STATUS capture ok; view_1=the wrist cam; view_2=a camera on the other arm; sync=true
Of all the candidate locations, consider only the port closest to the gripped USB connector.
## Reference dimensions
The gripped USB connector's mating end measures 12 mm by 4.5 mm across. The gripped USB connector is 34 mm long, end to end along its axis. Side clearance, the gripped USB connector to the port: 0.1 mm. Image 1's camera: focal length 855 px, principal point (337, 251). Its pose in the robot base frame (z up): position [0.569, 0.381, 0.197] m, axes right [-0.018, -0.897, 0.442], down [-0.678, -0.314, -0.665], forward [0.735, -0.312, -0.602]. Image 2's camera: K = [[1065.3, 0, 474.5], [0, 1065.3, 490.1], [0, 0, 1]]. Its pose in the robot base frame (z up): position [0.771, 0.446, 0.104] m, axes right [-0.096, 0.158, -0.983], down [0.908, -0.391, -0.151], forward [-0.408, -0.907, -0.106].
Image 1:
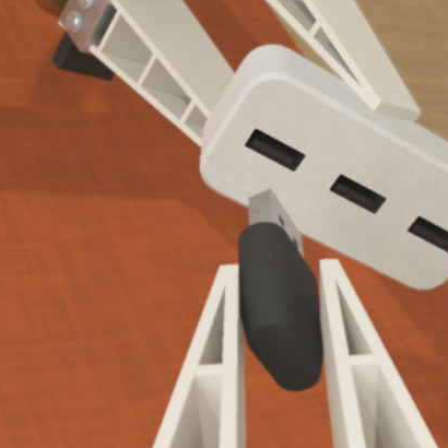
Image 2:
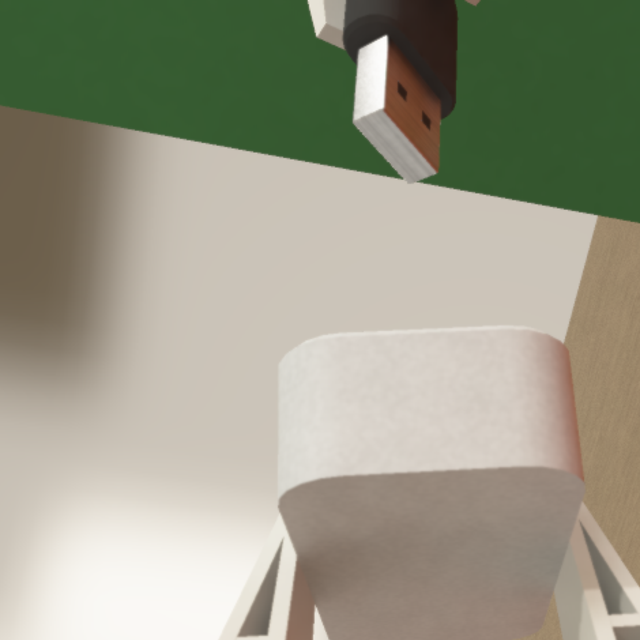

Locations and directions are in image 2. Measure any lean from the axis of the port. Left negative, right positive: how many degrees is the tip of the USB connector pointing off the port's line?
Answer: -5°

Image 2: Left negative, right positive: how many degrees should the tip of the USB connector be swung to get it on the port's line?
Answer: 5°

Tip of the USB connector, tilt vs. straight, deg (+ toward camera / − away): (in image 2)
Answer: 3°

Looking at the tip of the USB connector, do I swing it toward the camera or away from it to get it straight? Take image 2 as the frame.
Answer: Away

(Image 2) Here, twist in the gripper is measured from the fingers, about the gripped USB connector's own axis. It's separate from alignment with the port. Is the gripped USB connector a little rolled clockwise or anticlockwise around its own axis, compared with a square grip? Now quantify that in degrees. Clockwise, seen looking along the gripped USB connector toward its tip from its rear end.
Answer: anticlockwise, 25 degrees

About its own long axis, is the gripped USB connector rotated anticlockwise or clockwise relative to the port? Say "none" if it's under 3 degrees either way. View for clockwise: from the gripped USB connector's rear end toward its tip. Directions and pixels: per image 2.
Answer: clockwise

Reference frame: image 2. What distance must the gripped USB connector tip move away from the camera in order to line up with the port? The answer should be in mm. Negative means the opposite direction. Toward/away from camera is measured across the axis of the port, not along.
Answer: 2.2
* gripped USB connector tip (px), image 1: (275, 216)
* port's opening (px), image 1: (275, 150)
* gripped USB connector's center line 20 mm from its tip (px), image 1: (280, 293)
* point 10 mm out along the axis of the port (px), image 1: (276, 173)
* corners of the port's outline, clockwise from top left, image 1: (255, 127), (306, 155), (294, 172), (243, 145)
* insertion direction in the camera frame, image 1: [-0.09, -0.56, 0.82]
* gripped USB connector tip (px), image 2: (396, 149)
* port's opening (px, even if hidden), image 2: (424, 382)
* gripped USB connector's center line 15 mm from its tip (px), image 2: (401, 58)
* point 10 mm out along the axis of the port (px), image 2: (420, 304)
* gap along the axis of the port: 30.3 mm
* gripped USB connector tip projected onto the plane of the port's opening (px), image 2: (408, 373)
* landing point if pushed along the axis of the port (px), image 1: (270, 138)
